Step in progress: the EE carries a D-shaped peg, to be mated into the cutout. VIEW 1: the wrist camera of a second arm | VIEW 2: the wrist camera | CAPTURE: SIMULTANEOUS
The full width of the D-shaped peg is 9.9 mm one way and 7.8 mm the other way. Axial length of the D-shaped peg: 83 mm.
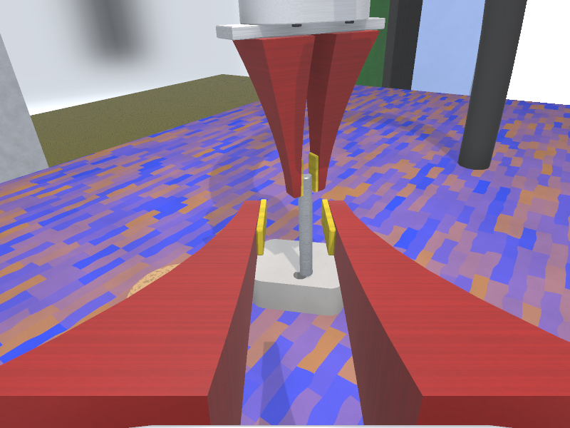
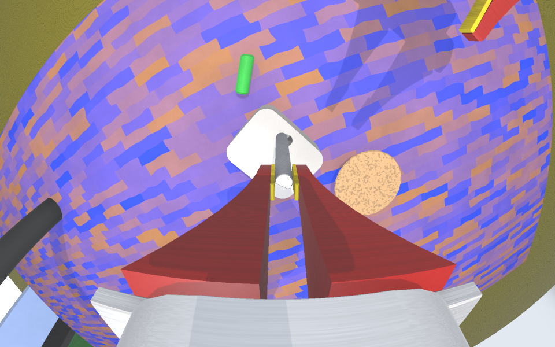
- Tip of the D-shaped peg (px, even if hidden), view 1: x=306, y=272
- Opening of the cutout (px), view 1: x=300, y=274
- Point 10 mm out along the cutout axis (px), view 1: x=300, y=264
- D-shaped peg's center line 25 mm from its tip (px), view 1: x=305, y=246
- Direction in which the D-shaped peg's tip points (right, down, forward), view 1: [0.04, 0.88, 0.47]
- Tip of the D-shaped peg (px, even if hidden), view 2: x=281, y=138
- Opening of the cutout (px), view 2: x=286, y=140
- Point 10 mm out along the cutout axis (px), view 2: x=286, y=143
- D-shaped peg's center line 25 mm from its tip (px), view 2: x=282, y=147
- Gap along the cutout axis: 0.0020 m
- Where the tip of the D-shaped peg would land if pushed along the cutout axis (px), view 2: x=281, y=137
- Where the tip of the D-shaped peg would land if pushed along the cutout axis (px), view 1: x=306, y=275
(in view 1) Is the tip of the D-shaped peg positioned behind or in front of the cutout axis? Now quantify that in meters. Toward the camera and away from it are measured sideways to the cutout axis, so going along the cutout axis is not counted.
0.0000 m
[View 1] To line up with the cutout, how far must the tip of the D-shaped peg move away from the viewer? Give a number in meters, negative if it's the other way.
0.0000
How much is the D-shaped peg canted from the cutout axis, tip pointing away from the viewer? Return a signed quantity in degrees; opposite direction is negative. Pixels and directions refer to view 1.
-1
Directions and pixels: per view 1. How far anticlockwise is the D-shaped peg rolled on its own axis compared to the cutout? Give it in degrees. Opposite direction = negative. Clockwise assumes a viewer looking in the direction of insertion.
+16
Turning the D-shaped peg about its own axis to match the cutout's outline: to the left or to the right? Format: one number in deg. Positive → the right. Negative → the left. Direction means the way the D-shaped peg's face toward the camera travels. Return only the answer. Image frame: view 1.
-16
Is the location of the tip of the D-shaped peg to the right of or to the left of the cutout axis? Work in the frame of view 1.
Right
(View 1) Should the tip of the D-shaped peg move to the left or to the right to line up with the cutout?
Left
